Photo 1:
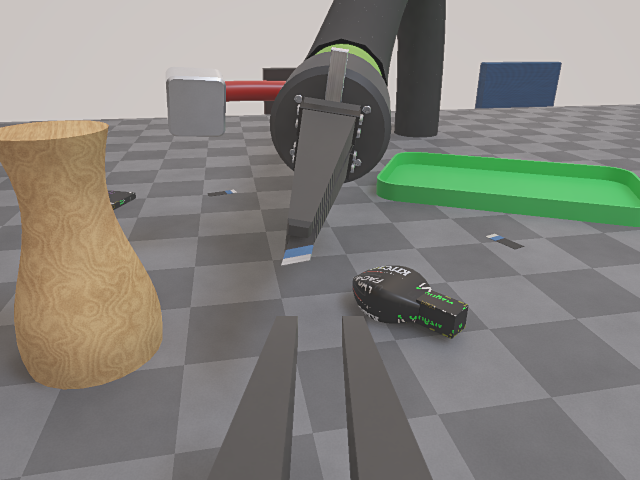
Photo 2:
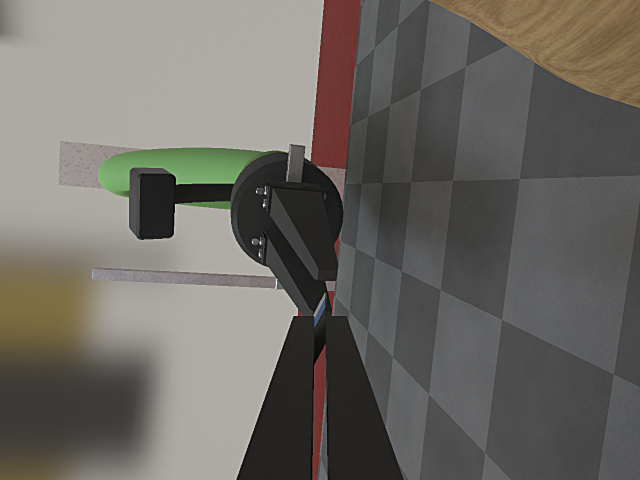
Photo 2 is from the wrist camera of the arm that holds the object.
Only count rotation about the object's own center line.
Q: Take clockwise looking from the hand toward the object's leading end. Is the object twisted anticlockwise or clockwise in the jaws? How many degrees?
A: 23.9° clockwise

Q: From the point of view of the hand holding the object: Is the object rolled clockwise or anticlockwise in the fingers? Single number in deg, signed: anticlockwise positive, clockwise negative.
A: -23.9

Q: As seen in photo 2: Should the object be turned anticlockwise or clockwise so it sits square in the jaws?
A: Anticlockwise
